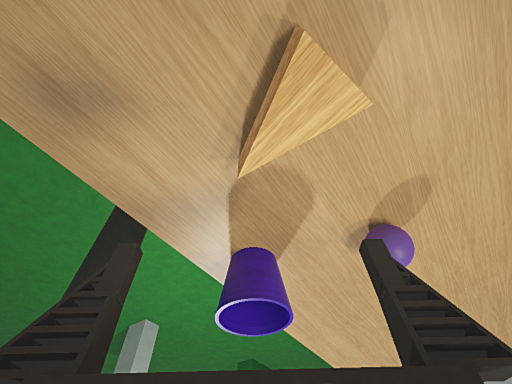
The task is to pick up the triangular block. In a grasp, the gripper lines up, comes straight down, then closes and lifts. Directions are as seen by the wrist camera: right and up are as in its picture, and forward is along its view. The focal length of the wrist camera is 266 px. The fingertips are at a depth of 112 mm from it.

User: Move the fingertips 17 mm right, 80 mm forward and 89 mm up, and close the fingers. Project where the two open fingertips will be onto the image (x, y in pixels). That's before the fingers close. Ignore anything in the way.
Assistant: (213, 100) and (340, 99)

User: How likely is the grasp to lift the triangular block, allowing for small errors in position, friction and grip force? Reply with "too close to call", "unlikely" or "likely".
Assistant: unlikely

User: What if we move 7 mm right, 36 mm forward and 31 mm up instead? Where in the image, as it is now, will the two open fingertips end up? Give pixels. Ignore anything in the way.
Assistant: (182, 177) and (347, 176)

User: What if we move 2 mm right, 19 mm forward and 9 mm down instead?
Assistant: (161, 258) and (348, 255)
